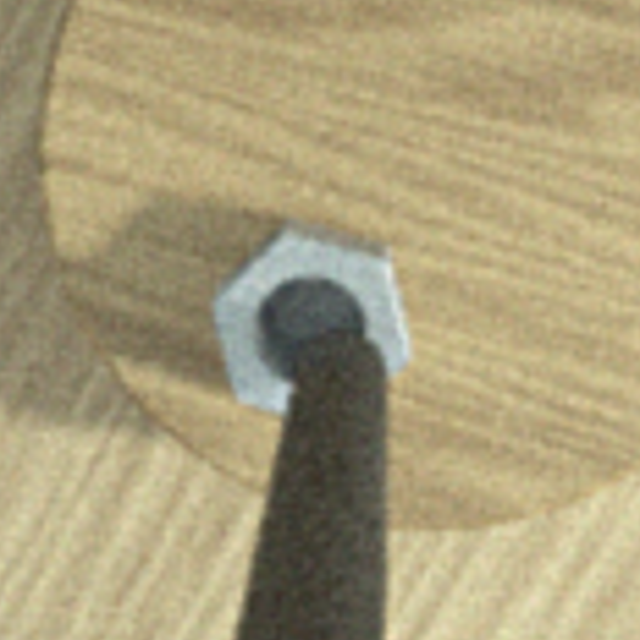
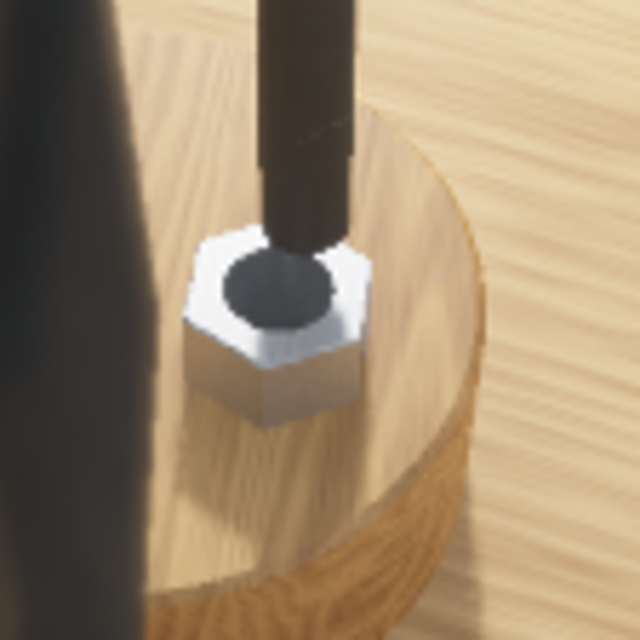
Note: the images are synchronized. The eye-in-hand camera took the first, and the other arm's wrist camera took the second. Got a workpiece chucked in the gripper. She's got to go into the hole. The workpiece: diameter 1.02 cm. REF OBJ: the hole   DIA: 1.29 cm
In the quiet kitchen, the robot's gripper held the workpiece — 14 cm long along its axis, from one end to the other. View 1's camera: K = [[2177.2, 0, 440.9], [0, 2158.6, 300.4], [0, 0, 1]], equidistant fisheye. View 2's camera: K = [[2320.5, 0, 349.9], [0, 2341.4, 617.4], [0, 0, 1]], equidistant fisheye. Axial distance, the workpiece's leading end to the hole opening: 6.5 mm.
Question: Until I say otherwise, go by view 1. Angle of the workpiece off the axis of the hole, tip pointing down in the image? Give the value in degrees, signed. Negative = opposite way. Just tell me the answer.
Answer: 1.4
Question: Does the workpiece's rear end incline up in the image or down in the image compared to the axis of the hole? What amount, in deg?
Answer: up, 1.4 degrees
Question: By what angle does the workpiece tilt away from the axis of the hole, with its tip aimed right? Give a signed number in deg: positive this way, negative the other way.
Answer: -0.7
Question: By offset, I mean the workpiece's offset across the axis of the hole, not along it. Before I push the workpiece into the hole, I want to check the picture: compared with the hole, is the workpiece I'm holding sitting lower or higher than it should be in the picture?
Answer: lower
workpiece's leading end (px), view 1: (341, 374)
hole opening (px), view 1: (309, 332)
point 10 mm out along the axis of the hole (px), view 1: (305, 350)
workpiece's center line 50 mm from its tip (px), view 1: (328, 487)
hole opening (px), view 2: (278, 288)
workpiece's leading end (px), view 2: (305, 222)
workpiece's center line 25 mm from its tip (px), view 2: (306, 56)
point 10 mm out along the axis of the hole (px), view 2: (280, 227)
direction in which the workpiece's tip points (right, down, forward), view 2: [-0.02, 0.55, 0.83]
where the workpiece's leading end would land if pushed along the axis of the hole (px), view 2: (303, 261)
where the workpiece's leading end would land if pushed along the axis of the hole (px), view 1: (343, 362)
